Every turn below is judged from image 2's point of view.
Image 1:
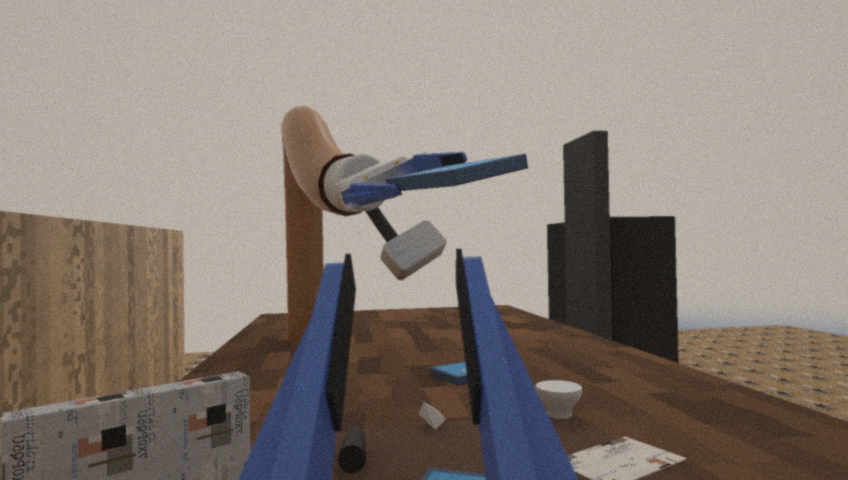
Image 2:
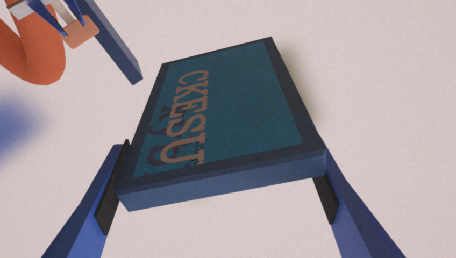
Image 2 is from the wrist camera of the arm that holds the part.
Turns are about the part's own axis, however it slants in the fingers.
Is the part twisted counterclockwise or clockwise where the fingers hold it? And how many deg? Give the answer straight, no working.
Counterclockwise, 12°
